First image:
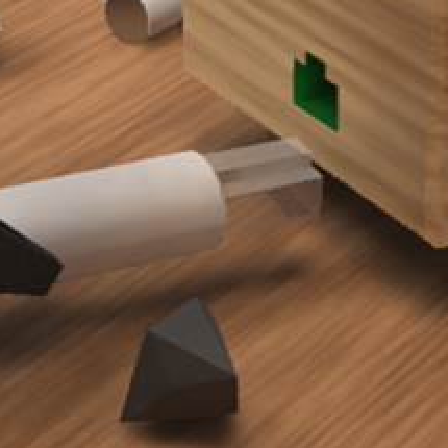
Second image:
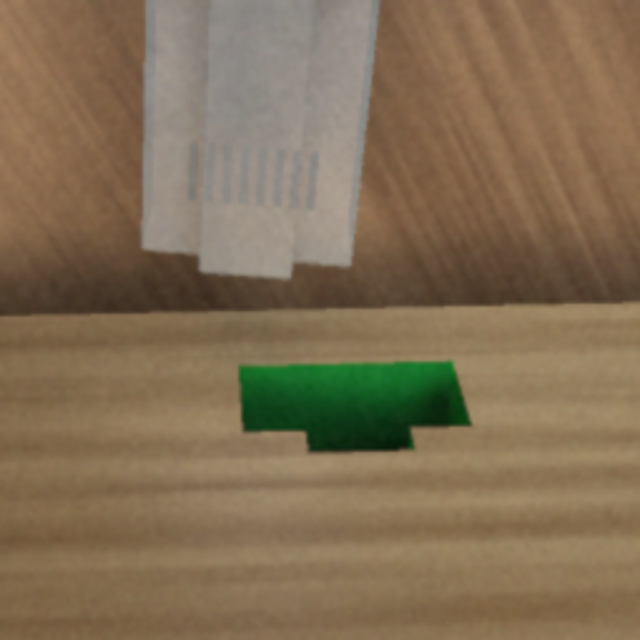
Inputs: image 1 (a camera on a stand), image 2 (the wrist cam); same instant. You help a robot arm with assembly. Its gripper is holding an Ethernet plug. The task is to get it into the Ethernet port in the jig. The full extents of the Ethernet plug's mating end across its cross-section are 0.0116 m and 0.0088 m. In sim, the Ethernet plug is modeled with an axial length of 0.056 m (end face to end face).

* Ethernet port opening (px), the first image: (315, 95)
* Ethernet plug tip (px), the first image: (303, 178)
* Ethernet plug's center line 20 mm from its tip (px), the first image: (172, 206)
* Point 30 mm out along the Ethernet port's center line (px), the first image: (125, 139)
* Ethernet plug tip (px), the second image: (248, 236)
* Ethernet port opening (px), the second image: (351, 395)
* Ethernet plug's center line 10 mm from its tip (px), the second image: (259, 59)
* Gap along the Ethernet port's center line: 5 mm
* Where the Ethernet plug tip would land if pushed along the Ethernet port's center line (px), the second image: (249, 315)
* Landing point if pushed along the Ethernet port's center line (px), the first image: (333, 171)

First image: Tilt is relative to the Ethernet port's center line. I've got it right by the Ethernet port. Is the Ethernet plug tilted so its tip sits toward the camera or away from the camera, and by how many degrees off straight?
Tip toward the camera, 3.7°

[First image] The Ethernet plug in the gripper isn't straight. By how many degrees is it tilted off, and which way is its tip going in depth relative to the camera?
3.7°, tip toward the camera

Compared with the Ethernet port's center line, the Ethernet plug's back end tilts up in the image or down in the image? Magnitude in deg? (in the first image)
Up, 2.1°

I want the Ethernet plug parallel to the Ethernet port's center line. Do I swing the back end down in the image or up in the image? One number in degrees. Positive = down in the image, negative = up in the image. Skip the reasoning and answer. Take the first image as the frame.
2.1

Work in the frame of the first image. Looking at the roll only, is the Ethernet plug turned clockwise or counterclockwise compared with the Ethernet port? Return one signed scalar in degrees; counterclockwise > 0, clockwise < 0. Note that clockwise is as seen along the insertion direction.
-4.1

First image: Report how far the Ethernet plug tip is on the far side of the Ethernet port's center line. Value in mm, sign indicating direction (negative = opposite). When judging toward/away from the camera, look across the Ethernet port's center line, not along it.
0

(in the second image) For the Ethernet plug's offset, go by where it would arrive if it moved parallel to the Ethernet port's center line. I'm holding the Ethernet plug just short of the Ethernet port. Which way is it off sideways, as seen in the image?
Left.

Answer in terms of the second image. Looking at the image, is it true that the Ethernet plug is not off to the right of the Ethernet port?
Yes
